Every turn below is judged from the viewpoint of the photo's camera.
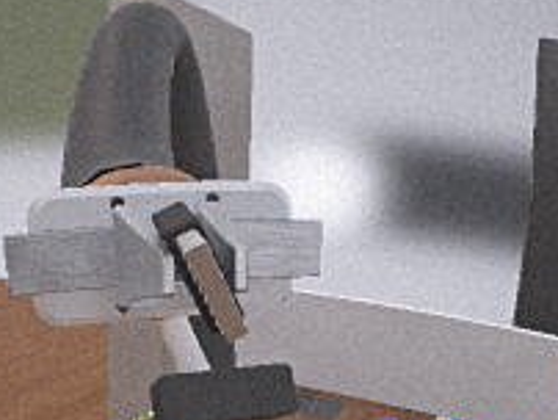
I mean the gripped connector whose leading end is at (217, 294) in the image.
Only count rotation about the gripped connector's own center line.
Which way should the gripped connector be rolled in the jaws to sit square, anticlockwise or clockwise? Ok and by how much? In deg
26° clockwise
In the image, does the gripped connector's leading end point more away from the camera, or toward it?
Toward
